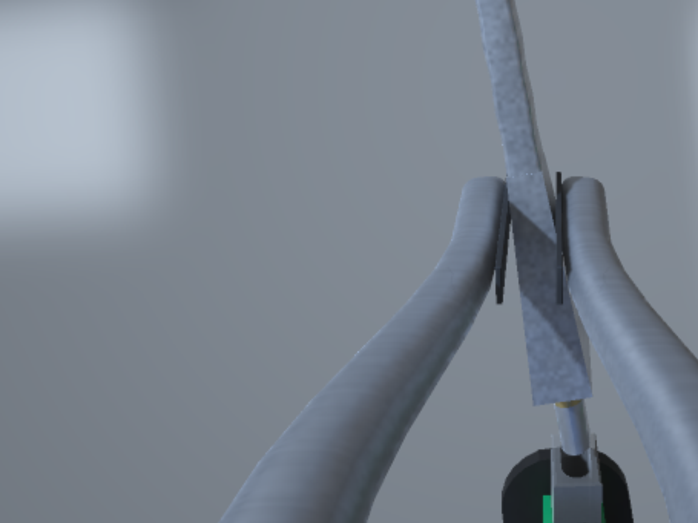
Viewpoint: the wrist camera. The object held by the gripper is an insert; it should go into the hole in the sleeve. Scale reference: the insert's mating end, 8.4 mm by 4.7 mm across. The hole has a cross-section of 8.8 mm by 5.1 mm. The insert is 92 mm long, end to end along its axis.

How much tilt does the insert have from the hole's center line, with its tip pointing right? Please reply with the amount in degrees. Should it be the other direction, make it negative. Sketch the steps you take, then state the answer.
Tip at [576, 439]
50 mm back along its center line: [523, 152]
If it were straight, that would be at [579, 165]
The difference has a component of 57.1 px left
At about 6.61 px/mm, that's 57.1 / 6.61 = 8.6 mm
Its back end leans asin(8.6 / 50) = 10° that way, so its tip points right
So: +10
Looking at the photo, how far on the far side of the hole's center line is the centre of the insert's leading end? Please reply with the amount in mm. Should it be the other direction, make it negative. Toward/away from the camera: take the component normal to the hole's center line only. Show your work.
Tip at [576, 439], hole at [575, 457]
Gap along the axis ≈ 4.9 mm
Pushed straight in, it lands at [576, 463]
Its miss has a component of 5.9 px closer to the camera
Scale that way ≈ 4.53 px/mm
Offset = 5.9 / 4.53 = 1.3 mm
So: -1.3
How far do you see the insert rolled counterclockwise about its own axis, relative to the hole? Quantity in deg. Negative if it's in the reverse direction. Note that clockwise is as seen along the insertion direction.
-3
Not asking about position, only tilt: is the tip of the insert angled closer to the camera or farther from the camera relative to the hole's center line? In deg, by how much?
Closer, 9°
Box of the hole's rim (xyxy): [560, 438, 591, 477]
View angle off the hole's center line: 46°
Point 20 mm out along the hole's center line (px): [576, 358]
